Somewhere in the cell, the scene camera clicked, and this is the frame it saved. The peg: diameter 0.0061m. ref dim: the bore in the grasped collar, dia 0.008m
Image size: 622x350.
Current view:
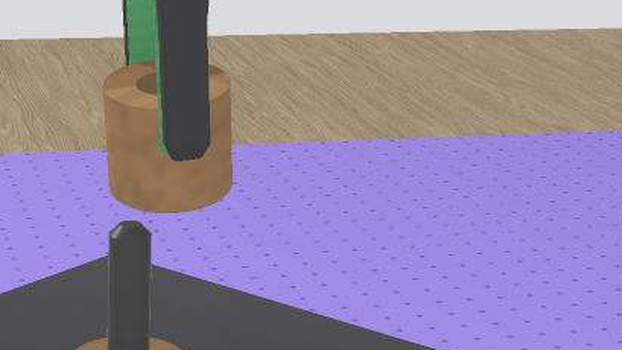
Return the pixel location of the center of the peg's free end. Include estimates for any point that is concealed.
[130, 223]
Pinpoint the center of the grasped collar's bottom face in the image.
[171, 185]
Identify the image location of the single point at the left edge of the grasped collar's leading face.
[109, 187]
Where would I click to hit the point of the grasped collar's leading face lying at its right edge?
[232, 183]
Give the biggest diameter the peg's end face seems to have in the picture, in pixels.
22
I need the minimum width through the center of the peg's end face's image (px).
7
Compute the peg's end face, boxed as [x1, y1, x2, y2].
[119, 220, 141, 227]
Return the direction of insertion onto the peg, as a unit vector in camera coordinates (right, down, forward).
[-0.04, 0.96, 0.27]
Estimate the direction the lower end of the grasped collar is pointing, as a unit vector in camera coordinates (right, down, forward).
[0.01, 0.90, 0.44]
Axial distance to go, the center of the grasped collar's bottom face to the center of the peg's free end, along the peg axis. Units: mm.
9.6 mm
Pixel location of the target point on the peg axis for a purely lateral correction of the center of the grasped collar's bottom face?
[131, 158]
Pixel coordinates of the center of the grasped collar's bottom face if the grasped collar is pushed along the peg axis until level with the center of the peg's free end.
[169, 253]
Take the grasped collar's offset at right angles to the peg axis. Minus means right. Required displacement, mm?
5.5 mm
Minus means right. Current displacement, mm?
-5.5 mm
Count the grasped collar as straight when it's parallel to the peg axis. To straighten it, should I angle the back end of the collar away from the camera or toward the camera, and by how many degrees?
Away from the camera, 10 degrees
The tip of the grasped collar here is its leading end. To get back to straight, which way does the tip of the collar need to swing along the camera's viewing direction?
Toward the camera
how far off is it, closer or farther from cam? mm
closer, 12.7 mm
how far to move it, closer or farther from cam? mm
farther, 12.7 mm
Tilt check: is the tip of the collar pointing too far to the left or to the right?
right
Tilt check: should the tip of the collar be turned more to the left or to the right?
left
